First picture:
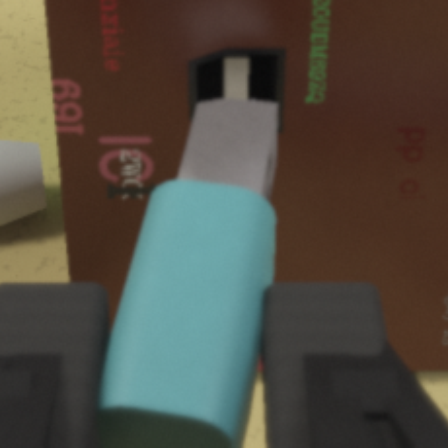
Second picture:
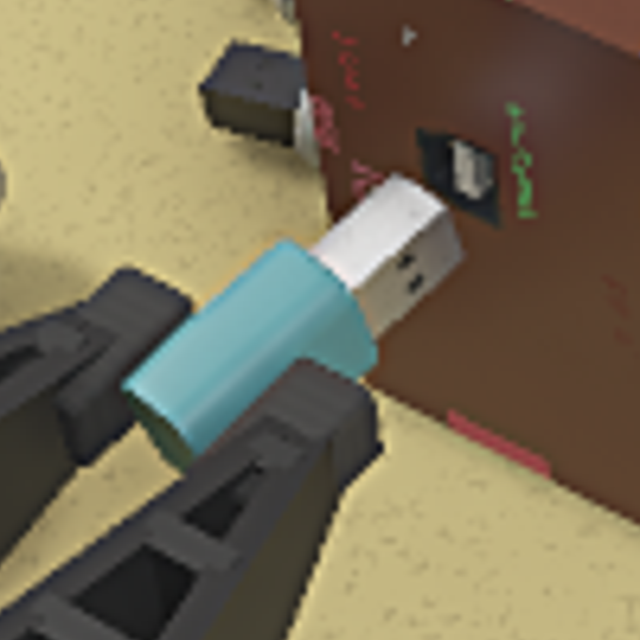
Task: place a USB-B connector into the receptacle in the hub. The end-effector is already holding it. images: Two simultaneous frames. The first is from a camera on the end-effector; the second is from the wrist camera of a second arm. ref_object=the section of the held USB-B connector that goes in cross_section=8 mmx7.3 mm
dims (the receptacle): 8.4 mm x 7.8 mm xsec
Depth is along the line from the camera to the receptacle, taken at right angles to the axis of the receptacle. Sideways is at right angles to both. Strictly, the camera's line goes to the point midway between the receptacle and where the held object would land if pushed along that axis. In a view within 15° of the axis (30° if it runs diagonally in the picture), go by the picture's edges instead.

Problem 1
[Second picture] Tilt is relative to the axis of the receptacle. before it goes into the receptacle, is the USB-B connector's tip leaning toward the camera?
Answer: yes
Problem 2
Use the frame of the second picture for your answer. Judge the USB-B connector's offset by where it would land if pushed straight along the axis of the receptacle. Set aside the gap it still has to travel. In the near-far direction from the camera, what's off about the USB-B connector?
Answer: It's too far from the camera.
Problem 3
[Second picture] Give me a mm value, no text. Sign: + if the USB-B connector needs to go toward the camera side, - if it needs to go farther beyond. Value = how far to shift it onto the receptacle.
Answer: 0.7
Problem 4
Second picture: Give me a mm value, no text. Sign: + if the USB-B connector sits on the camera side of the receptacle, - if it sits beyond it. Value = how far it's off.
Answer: -0.7
